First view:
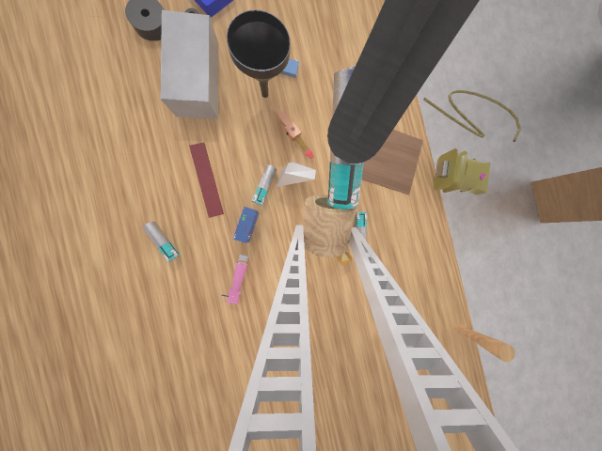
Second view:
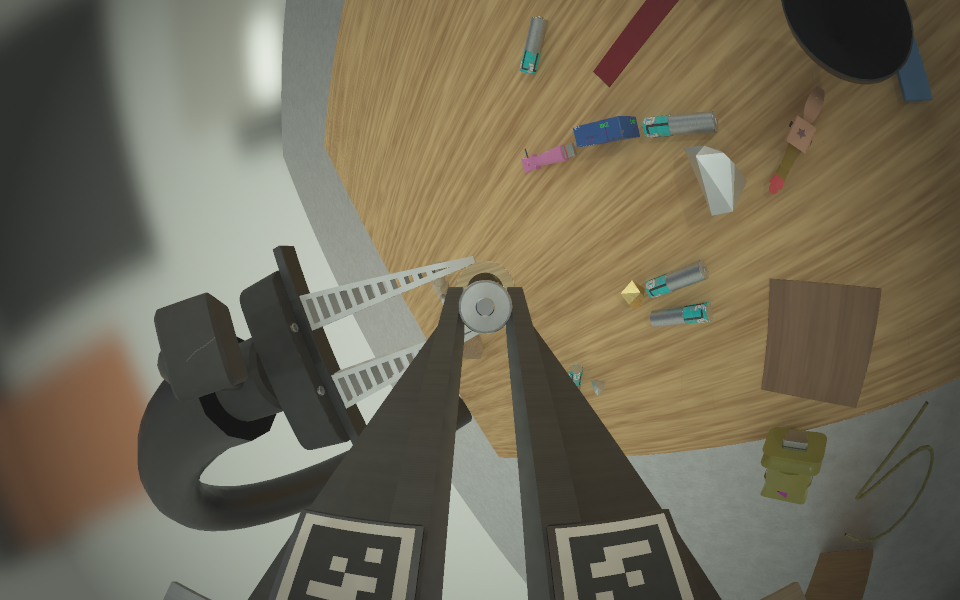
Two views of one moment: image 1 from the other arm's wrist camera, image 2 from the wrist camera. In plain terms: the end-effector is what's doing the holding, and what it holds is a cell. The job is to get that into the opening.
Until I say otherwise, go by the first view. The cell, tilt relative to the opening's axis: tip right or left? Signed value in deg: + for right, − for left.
+4.5
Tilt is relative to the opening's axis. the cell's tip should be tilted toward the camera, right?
yes
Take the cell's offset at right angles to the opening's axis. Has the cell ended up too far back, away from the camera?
No
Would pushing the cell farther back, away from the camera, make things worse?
No
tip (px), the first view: [342, 203]
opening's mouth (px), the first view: [330, 202]
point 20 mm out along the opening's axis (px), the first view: [336, 160]
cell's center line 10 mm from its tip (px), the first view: [344, 183]
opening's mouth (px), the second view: [485, 291]
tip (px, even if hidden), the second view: [485, 306]
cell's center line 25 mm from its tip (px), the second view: [485, 306]
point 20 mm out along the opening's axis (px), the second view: [488, 293]
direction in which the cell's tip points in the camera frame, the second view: [0.01, 0.01, 1.00]
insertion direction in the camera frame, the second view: [-0.04, -0.06, 1.00]
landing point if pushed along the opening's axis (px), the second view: [485, 305]
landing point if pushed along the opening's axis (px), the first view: [342, 205]
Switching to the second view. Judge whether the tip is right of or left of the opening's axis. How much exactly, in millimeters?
0.0 mm
